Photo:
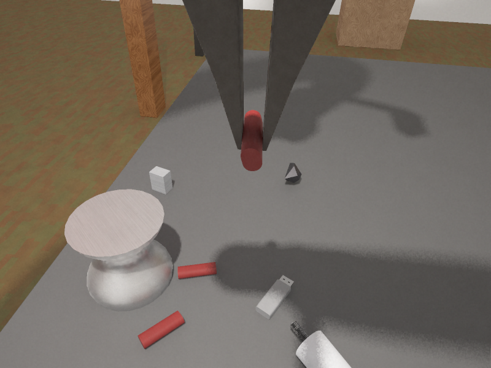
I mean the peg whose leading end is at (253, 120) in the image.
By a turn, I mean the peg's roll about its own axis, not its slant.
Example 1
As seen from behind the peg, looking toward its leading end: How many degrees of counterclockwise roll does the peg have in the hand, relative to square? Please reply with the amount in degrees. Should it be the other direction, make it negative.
15
